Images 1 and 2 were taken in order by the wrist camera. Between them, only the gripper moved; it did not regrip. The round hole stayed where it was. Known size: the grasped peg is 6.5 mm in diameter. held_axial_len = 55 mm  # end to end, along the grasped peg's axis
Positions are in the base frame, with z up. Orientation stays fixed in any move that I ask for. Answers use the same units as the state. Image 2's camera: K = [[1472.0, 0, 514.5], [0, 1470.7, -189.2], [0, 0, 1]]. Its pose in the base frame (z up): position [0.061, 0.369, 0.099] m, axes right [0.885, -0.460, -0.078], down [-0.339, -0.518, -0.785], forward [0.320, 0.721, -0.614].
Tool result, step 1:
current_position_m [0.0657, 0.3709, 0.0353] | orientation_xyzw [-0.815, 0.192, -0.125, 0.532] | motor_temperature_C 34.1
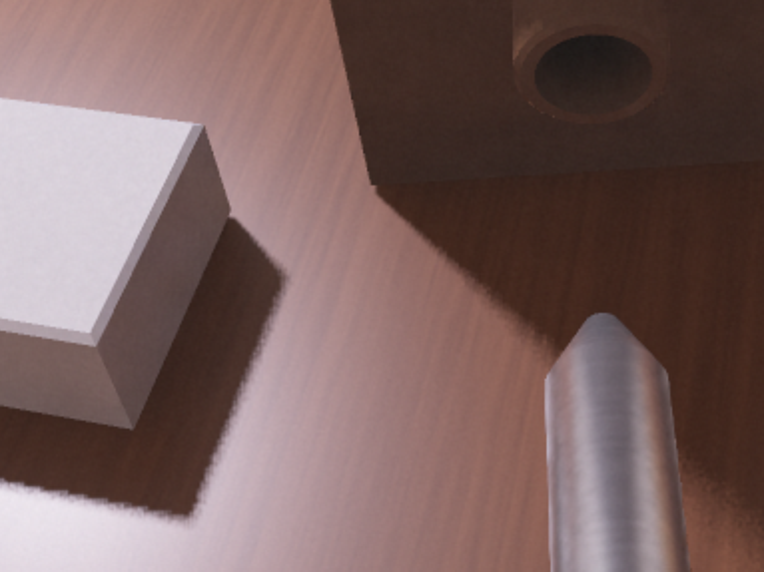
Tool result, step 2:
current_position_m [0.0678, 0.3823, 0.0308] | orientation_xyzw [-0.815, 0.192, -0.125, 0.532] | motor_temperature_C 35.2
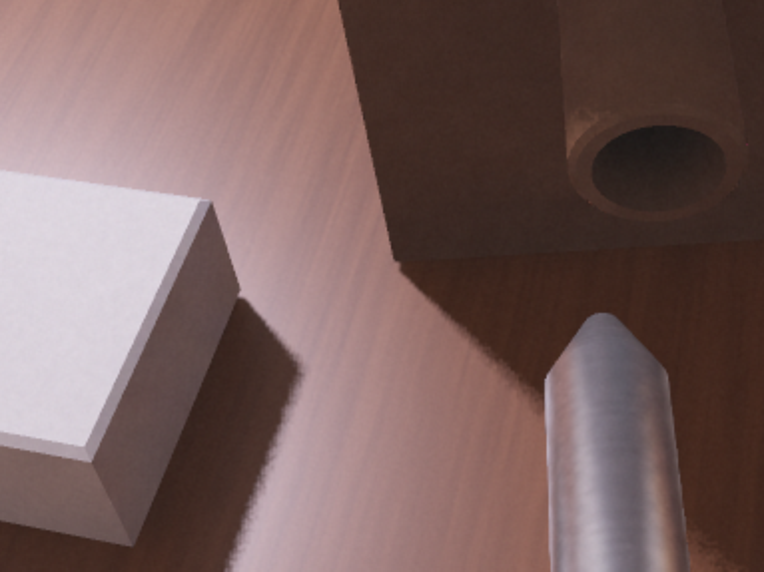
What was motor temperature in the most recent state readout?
35.2 C

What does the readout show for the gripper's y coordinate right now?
0.3823

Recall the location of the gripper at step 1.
[0.0657, 0.3709, 0.0353]
